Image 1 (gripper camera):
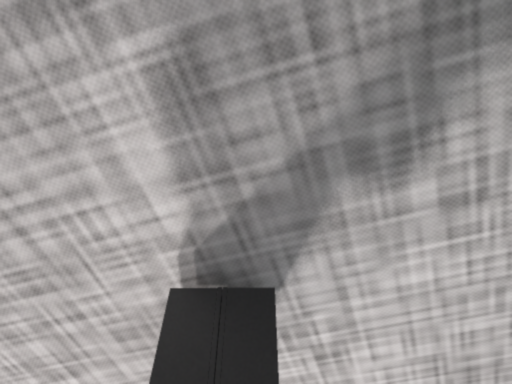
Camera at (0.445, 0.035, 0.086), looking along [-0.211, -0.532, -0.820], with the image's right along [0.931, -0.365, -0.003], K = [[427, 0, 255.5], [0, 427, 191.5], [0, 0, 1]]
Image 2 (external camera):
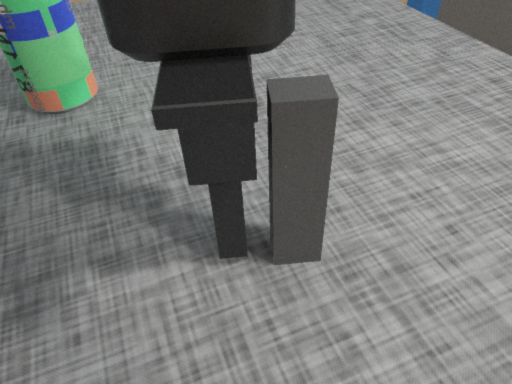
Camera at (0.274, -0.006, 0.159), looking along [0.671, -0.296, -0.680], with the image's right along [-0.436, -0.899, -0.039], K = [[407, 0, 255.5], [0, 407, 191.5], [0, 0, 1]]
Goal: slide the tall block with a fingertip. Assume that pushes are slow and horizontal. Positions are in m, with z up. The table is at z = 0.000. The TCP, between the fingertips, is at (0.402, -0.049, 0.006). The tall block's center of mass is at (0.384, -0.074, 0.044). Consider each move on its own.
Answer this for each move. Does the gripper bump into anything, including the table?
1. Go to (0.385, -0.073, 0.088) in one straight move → Yes
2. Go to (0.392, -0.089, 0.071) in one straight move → Yes
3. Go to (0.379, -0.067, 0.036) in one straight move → Yes
